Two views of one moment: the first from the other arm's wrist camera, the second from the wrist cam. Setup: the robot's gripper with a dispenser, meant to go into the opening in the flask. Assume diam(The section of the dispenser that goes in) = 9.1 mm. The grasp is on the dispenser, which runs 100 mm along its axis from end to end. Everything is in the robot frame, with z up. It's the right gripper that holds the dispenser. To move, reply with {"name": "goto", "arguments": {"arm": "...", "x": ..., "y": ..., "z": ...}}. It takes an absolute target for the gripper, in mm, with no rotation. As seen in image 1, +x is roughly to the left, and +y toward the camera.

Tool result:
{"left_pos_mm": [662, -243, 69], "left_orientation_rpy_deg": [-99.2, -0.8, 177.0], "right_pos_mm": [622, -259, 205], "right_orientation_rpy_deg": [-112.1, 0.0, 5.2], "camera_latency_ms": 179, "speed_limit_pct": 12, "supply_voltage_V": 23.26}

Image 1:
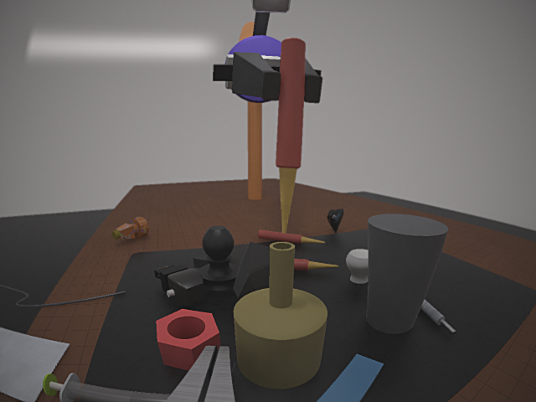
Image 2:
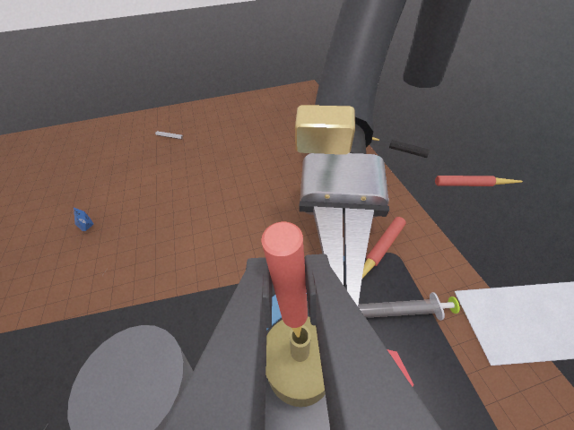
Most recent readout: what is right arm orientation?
[-112.1, 0.0, 5.2]
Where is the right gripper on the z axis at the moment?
205 mm
